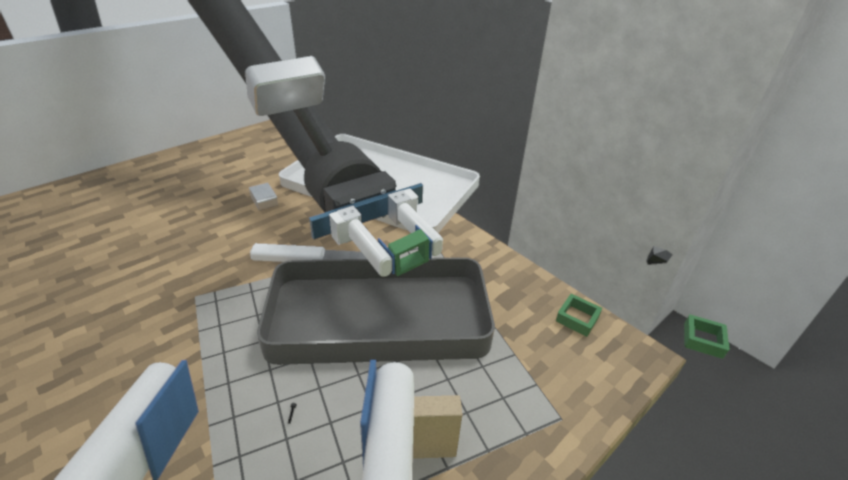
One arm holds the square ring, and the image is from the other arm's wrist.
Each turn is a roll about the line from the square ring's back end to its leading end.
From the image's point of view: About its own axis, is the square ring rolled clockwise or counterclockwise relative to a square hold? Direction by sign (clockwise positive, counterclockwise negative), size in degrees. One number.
-9
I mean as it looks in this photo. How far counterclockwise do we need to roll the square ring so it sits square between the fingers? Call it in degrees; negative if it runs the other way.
-9
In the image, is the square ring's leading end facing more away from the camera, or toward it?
toward
